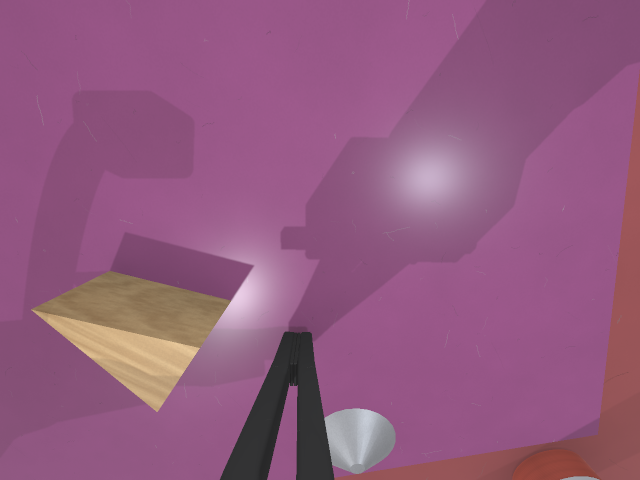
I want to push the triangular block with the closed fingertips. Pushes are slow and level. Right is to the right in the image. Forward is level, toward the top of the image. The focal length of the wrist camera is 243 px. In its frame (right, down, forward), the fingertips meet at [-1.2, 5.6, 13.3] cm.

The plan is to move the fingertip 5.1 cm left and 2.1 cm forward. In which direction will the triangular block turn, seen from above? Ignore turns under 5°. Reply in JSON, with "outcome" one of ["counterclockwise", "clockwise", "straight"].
{"outcome": "counterclockwise"}

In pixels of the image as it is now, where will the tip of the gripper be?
[199, 309]
